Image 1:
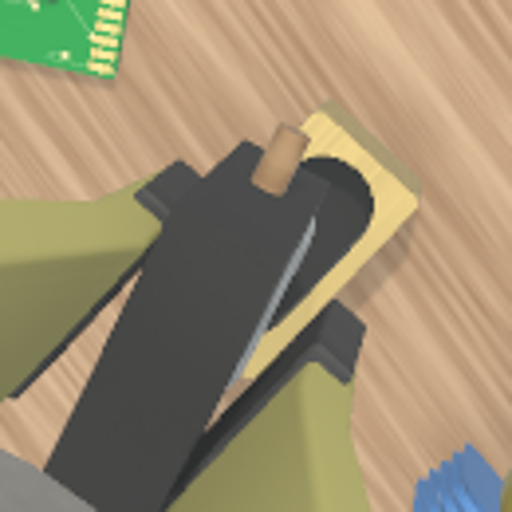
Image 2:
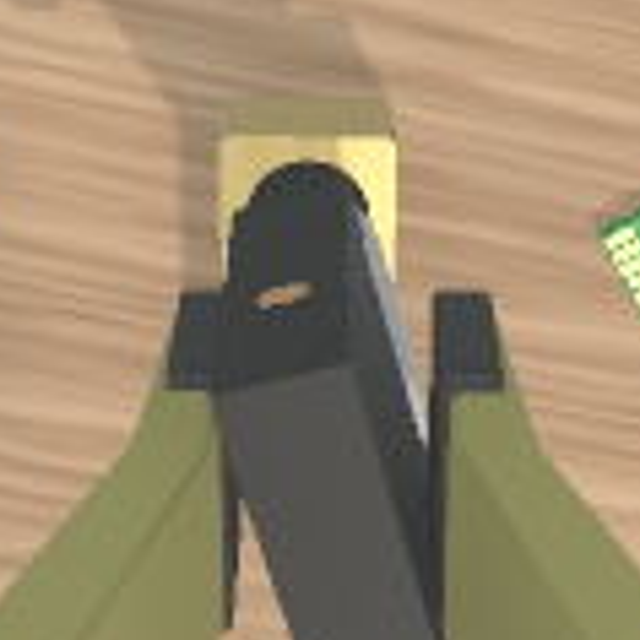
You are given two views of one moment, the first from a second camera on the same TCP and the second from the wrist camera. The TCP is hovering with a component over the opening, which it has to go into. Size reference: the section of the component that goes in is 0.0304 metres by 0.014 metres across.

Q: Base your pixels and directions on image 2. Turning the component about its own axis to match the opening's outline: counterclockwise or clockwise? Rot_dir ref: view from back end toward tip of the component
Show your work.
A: Across its tip, its midline runs from (277, 333) to (396, 303)
Matched to the opening, that would run from (275, 318) to (398, 319)
So it's rolled about 16° counterclockwise
Final answer: Clockwise
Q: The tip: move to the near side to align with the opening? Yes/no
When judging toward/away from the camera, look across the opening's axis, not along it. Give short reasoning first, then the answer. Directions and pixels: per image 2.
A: Image 2: tip at (337, 318), opening at (307, 286)
Image 1: tip at (236, 269), opening at (284, 247)
Let g be the gap along the axis, d the offset away from image 2's camera, and s the offset to the right in image 2
s ≈ 3.3 mm
In image 2 it looks 3.4 mm out along the axis: 0.39 g + 0.92 d - 0.02 s = 3.4
In image 1 it looks 5.7 mm out along the axis: 0.26 g - 0.94 d - 0.2 s = 5.7
Solving: g = 15.0 mm, d = -2.6 mm
Final answer: No
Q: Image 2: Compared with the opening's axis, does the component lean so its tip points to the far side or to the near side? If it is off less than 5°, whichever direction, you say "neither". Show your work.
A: Tip at (337, 318)
30 mm back along its center line: (336, 450)
If it were straight, that would be at (336, 447)
The difference has a component of 2.4 px to the far side
At about 9.38 px/mm, that's 2.4 / 9.38 = 0.3 mm
Its back end leans asin(0.3 / 30) = 1° that way, so its tip points to the near side
Final answer: neither
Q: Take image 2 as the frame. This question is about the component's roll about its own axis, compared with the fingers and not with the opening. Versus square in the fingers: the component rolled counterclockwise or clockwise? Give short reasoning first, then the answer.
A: Across its tip, its midline runs from (277, 333) to (396, 303)
Square in the fingers, that would run from (275, 318) to (398, 319)
So it's rolled about 16° counterclockwise
Final answer: Counterclockwise
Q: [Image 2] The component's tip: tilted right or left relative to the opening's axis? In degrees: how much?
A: 0°
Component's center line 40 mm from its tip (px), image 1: (173, 358)
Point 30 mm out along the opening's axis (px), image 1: (249, 302)
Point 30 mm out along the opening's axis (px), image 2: (303, 402)
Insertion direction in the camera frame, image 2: [0.02, -0.42, 0.91]
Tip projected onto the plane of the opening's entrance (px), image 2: (337, 266)
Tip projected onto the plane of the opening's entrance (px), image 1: (254, 243)
